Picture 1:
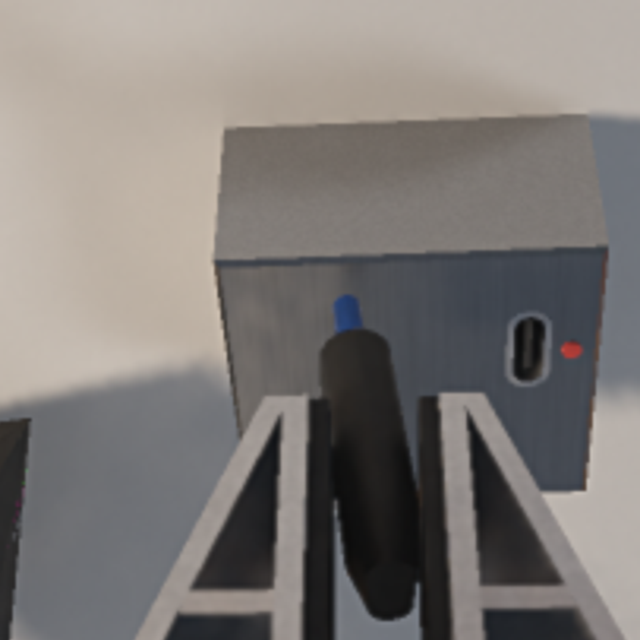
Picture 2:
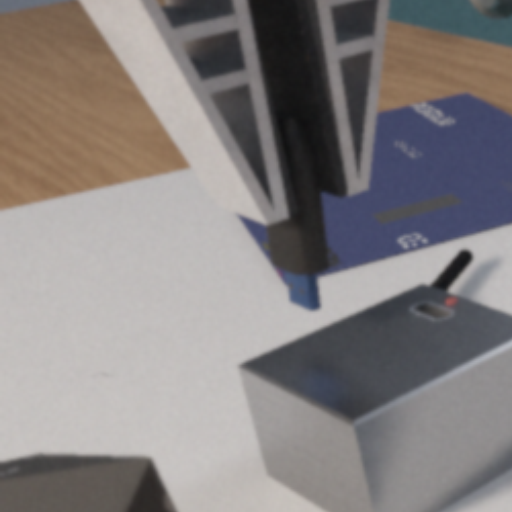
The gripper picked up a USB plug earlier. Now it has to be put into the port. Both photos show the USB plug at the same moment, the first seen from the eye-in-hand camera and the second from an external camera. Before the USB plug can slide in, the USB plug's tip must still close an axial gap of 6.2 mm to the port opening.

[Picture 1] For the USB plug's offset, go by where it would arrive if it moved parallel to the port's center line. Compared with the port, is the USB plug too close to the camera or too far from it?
Too close

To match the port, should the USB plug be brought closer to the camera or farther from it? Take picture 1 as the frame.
Farther

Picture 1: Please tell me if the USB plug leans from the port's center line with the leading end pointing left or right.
left

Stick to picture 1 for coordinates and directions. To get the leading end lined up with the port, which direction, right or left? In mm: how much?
right, 17.8 mm
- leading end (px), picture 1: (346, 326)
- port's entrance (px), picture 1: (528, 349)
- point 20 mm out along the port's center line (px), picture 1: (544, 495)
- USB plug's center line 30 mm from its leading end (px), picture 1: (386, 567)
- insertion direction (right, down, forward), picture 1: [-0.01, -0.77, 0.64]
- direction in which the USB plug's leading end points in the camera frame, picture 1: [-0.12, -0.76, 0.64]
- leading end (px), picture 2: (305, 305)
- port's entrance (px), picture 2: (432, 311)
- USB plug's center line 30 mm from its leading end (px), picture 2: (283, 131)
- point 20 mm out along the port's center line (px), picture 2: (411, 204)
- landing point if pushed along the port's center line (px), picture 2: (313, 337)
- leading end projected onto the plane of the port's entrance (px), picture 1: (346, 283)

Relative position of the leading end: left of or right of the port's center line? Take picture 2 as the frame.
left
